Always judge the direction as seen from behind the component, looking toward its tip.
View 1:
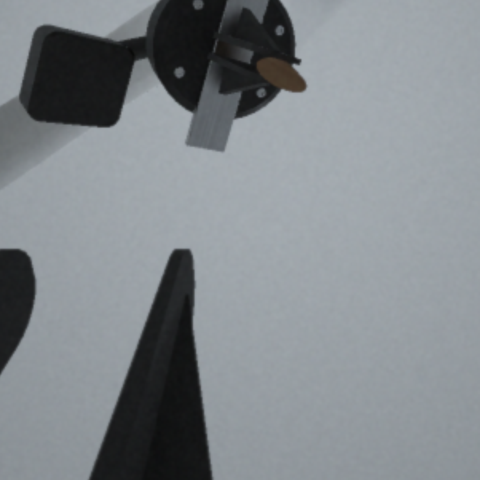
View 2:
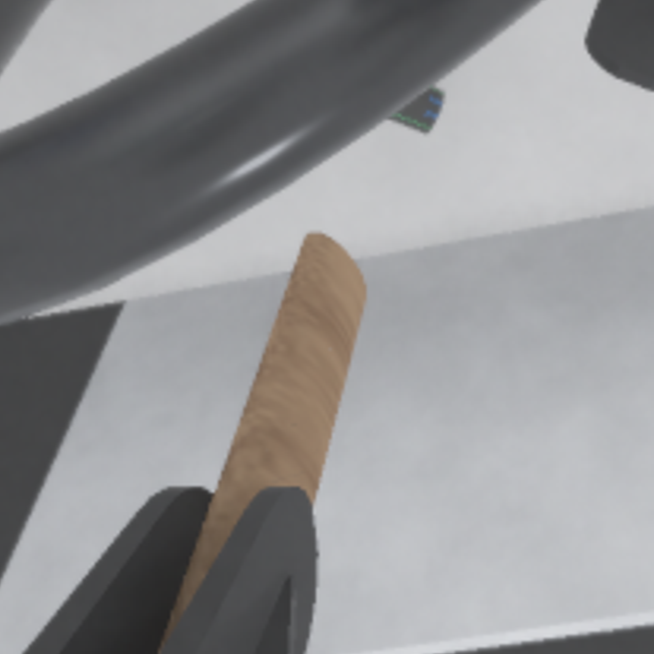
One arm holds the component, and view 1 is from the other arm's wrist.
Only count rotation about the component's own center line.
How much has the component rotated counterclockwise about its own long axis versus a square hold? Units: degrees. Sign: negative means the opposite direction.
+12
